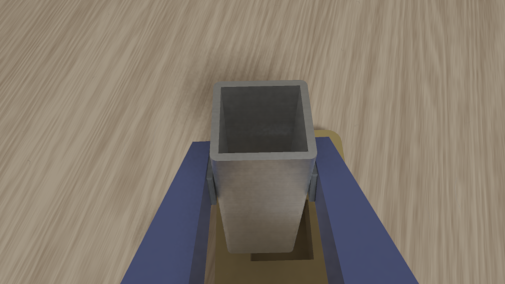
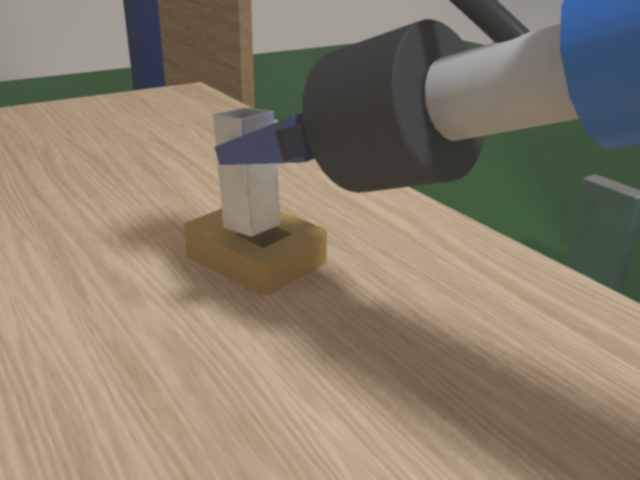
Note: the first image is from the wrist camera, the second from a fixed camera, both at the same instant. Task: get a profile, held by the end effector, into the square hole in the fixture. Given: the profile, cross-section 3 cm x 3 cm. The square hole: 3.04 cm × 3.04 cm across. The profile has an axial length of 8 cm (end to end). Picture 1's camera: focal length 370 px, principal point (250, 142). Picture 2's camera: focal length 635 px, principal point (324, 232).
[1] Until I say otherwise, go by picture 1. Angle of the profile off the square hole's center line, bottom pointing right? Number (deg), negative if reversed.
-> -1
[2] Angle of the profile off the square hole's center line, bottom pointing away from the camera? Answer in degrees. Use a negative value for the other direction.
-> -6
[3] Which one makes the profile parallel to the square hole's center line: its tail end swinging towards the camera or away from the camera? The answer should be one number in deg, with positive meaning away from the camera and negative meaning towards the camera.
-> -6
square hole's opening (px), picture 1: (280, 229)
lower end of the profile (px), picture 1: (259, 221)
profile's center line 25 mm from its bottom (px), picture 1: (260, 198)
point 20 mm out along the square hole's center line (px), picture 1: (281, 216)
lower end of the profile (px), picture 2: (252, 225)
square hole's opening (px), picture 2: (263, 234)
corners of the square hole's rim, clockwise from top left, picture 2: (234, 234), (264, 221), (293, 233), (263, 248)
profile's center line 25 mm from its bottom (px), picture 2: (249, 191)
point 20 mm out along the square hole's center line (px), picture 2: (263, 209)
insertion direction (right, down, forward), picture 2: [-0.02, 0.89, 0.45]
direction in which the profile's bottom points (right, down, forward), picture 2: [0.03, 0.93, 0.37]
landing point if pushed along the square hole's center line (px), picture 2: (252, 238)
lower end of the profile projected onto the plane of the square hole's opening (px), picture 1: (260, 227)
